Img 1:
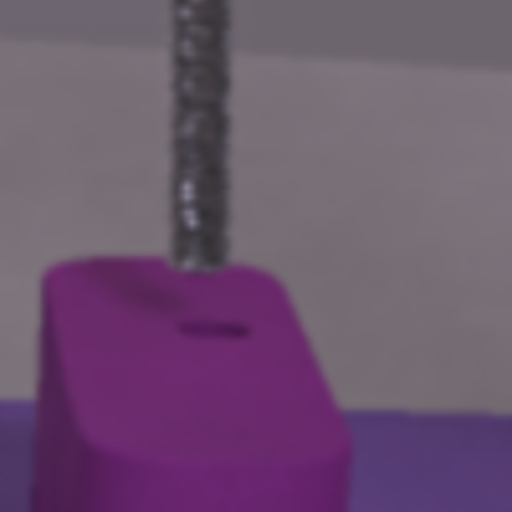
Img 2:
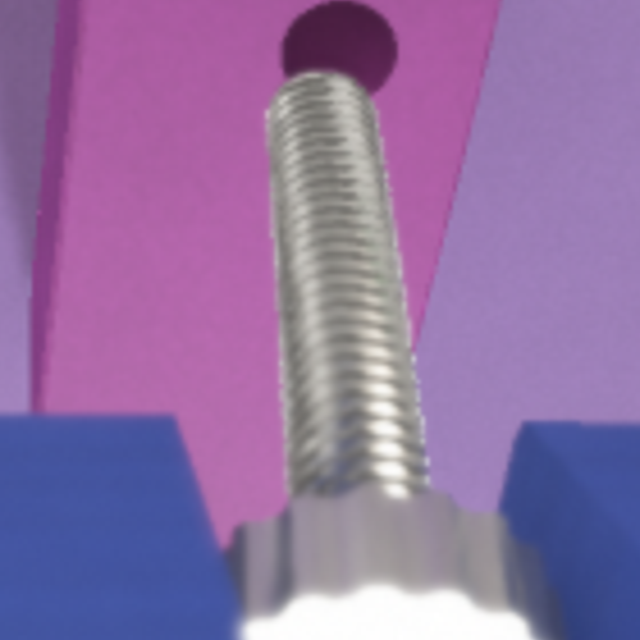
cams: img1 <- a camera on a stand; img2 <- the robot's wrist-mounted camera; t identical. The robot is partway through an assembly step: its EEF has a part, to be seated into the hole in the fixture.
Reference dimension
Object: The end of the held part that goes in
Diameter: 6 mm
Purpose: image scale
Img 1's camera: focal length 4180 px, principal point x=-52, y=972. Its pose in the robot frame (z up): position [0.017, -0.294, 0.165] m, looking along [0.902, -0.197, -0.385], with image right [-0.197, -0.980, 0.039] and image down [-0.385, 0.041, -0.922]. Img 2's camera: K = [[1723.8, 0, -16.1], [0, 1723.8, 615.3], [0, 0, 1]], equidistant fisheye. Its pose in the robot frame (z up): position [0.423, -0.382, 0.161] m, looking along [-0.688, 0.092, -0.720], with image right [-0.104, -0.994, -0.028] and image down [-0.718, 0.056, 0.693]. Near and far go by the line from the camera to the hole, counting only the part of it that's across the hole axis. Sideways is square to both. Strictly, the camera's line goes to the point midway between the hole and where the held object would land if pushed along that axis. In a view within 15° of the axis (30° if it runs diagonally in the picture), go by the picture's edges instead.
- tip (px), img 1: x=199, y=265
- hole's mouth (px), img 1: x=213, y=329
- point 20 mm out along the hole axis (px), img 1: x=227, y=111
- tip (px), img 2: x=321, y=114
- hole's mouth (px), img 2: x=339, y=53
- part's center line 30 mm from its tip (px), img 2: x=359, y=501
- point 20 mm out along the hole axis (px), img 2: x=399, y=236
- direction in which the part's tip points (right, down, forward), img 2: [0.10, -0.74, 0.67]
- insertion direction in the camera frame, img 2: [0.03, -0.69, 0.72]
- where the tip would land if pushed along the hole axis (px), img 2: x=306, y=64
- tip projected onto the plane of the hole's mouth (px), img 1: x=195, y=331
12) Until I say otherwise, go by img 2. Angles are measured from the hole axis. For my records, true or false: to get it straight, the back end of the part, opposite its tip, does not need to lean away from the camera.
True
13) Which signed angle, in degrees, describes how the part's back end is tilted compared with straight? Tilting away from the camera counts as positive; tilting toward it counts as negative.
+2°
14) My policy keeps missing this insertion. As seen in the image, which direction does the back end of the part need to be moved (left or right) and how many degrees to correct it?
Right, 5 degrees
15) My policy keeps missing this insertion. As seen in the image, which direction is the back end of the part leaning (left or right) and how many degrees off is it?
Left, 5 degrees
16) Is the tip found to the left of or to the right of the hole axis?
left
